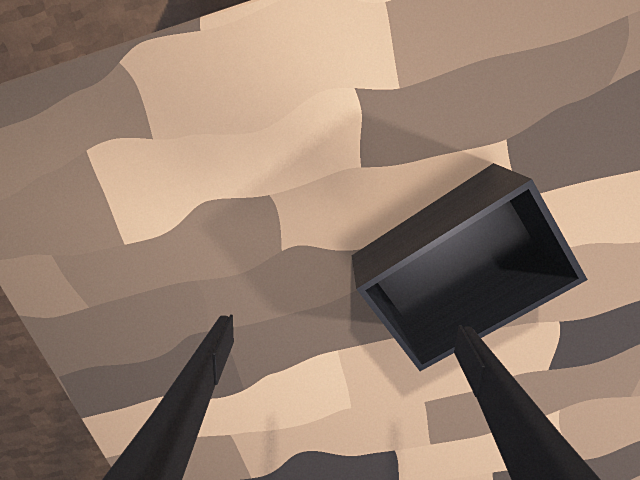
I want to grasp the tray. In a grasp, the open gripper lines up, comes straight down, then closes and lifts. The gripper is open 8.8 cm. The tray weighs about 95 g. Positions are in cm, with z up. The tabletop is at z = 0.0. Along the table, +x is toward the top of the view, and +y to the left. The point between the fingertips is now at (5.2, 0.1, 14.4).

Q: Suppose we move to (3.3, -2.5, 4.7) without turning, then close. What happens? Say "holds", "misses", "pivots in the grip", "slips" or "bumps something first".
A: holds

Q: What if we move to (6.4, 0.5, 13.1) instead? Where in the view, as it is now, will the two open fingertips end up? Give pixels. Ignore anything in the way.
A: (229, 286) and (441, 295)

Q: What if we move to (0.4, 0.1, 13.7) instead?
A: (244, 413) and (438, 422)

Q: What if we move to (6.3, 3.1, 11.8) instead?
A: (178, 274) and (374, 283)

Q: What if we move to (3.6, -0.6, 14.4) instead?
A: (253, 363) and (468, 373)

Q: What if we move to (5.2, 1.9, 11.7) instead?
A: (208, 296) and (400, 304)

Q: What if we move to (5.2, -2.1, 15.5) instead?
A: (286, 346) and (526, 358)

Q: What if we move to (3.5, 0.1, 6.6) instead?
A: (265, 282) and (413, 289)

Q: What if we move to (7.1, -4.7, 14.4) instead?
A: (355, 287) and (589, 297)
